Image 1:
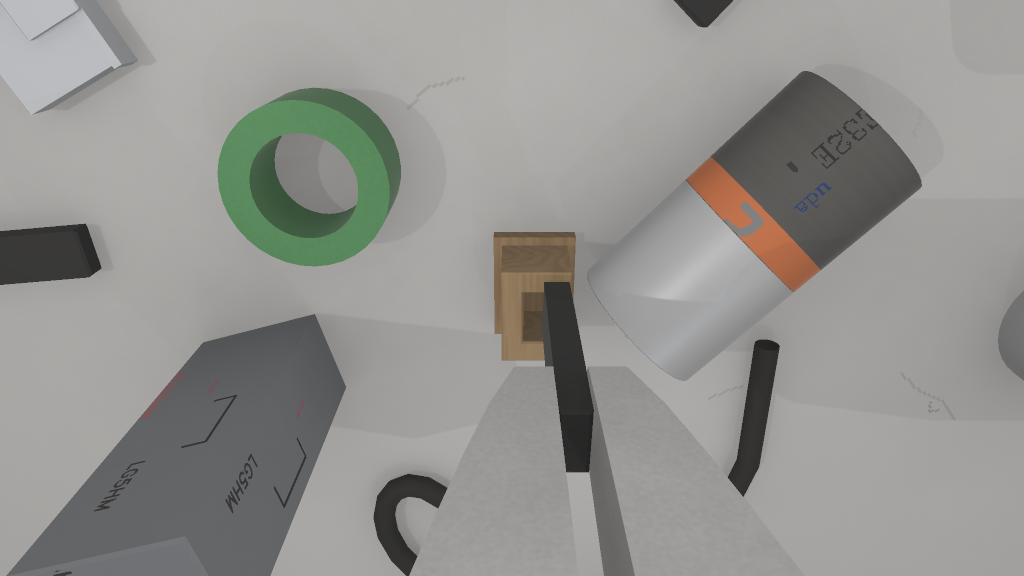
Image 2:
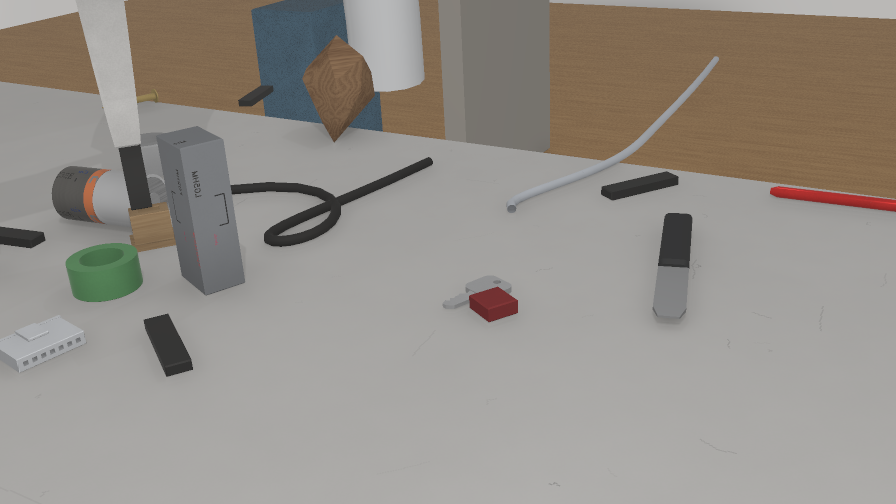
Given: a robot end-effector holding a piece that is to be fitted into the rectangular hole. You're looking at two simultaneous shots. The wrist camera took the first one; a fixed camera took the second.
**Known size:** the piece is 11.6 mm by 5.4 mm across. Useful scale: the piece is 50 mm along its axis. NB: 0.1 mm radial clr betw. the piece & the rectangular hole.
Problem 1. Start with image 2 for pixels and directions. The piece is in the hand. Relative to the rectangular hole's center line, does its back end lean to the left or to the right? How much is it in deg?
0°

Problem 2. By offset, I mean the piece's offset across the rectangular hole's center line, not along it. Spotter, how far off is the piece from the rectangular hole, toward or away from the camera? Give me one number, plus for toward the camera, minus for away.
-4.1 mm

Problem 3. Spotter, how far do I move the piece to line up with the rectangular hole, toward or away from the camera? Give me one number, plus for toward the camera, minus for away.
+4.1 mm

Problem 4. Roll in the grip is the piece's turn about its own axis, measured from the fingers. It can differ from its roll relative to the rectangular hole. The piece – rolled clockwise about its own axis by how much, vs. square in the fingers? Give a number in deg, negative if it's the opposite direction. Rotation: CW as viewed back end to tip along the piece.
1
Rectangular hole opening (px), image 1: [536, 318]
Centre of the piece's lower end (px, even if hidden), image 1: [555, 305]
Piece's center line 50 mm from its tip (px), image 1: [574, 443]
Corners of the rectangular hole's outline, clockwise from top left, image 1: [523, 293], [549, 293], [548, 342], [523, 342]
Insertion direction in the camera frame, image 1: [0.00, -0.40, 0.92]
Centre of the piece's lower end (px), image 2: [141, 207]
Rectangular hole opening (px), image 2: [148, 209]
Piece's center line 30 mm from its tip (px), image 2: [131, 157]
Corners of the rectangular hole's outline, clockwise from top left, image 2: [137, 209], [158, 205], [159, 208], [137, 212]
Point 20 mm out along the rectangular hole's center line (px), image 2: [141, 175]
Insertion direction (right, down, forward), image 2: [0.05, 0.91, 0.41]
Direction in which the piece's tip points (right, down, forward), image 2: [0.06, 0.91, 0.41]
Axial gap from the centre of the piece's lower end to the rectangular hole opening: 0.2 mm
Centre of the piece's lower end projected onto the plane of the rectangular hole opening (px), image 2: [141, 207]
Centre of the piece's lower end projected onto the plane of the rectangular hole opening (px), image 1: [555, 305]
